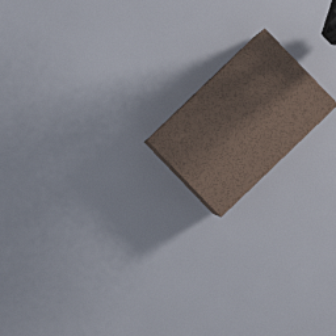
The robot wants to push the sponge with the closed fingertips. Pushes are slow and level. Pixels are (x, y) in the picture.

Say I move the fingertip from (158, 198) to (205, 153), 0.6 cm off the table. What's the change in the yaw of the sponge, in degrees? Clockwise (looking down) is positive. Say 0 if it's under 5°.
0
